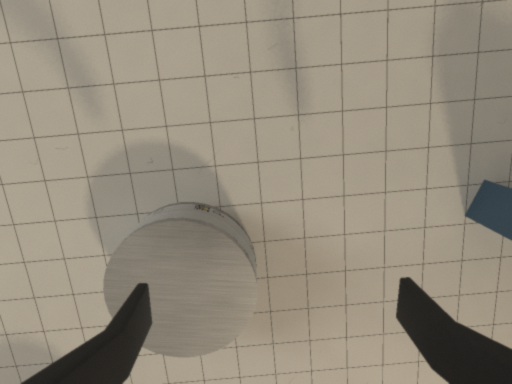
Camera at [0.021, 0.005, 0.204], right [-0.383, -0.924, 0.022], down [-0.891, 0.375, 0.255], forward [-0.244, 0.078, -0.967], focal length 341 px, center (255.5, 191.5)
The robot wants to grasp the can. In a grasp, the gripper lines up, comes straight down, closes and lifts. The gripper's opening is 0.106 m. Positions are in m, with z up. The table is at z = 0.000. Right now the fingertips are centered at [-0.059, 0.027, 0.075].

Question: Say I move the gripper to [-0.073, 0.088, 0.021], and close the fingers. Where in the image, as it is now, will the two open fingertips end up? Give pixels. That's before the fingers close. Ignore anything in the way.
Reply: [94, 306] and [269, 302]

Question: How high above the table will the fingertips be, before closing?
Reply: 0.021 m

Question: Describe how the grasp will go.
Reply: It's held firmly, and lifts cleanly.

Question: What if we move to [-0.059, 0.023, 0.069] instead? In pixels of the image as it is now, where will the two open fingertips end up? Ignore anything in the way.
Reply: [162, 293] and [399, 287]

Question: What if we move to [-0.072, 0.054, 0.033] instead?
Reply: [138, 296] and [326, 292]

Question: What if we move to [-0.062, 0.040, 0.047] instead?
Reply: [146, 286] and [352, 281]
